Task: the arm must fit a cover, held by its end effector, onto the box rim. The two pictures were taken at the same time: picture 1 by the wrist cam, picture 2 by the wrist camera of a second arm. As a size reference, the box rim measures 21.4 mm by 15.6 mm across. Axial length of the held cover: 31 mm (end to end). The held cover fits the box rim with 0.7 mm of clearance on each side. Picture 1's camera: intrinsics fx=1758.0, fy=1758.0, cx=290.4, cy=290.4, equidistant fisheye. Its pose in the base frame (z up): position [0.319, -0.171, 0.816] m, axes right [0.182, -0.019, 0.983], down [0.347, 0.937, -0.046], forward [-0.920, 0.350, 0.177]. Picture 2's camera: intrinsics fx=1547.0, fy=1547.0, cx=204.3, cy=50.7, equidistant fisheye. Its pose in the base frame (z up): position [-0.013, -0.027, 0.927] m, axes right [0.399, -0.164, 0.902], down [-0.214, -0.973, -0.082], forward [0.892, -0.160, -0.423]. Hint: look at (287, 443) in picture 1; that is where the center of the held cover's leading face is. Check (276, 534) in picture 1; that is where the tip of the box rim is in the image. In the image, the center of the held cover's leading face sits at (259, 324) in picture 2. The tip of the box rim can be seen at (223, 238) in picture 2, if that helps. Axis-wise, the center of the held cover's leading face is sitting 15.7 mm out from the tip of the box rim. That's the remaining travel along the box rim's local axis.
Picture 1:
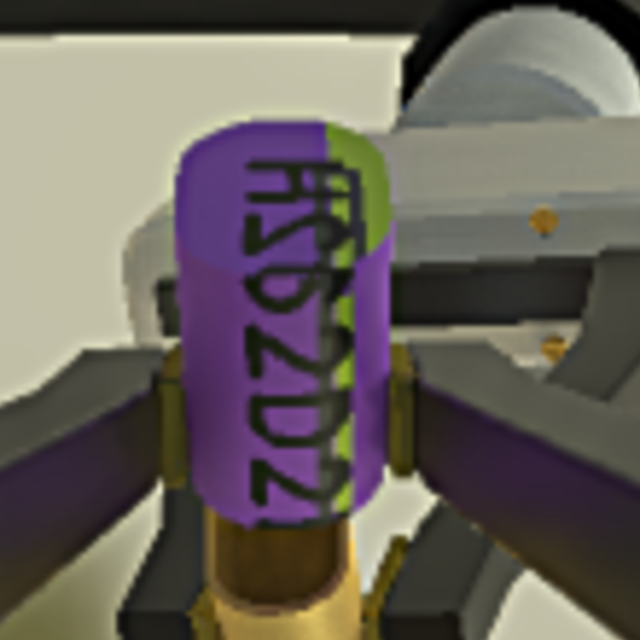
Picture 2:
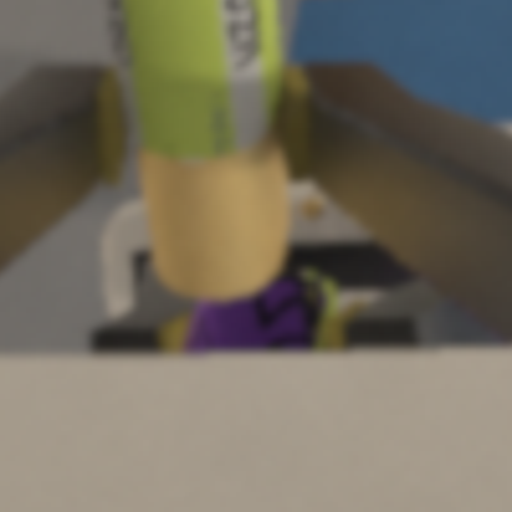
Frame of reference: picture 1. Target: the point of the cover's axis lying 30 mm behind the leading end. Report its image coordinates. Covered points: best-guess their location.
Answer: (282, 199)
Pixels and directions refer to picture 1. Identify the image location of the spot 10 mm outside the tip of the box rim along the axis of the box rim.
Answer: (263, 477)
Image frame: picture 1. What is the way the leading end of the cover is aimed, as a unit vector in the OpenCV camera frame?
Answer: [0.01, 0.79, 0.61]
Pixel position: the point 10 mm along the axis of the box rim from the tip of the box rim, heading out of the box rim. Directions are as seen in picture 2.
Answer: (230, 295)
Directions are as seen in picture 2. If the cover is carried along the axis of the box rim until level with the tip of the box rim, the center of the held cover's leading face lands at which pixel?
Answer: (249, 236)
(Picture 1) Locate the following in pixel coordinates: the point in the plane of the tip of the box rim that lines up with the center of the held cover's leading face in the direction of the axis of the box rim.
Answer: (306, 535)
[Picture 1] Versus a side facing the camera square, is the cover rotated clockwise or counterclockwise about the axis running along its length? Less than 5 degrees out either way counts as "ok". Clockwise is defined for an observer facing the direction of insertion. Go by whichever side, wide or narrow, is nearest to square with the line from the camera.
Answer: ok
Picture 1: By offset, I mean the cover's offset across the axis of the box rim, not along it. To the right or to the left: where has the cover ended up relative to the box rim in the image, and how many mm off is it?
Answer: To the right, 3 mm
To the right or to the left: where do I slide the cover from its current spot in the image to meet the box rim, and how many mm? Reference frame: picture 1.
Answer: To the left, 3 mm
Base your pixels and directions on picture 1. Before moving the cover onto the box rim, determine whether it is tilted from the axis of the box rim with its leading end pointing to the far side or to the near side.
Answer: near side
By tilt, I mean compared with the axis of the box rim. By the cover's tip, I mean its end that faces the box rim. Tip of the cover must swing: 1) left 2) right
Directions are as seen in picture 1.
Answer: 2
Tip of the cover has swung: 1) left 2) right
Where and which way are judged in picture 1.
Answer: 1
